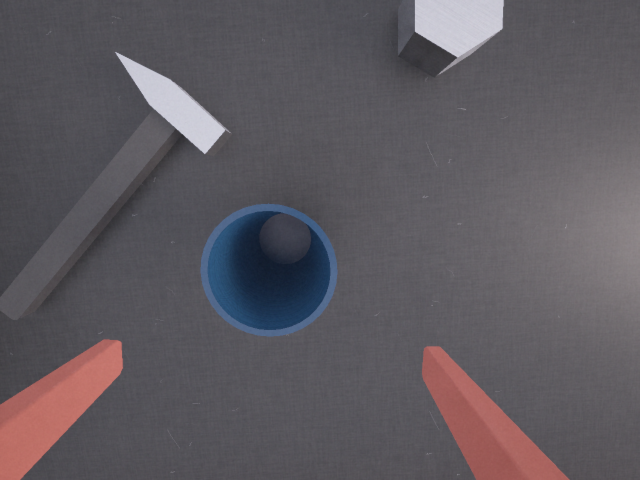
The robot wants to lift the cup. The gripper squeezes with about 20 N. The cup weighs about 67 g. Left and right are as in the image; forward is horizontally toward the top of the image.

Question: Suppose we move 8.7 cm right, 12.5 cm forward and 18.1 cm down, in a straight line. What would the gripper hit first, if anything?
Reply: Nothing

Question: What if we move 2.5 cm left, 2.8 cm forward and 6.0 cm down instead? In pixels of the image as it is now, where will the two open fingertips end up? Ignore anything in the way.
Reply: (131, 233) and (332, 239)

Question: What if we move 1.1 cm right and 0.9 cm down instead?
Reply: (171, 340) and (447, 346)

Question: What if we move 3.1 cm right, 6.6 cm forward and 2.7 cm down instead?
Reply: (235, 140) and (494, 149)

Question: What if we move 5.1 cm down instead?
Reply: (183, 299) and (387, 304)
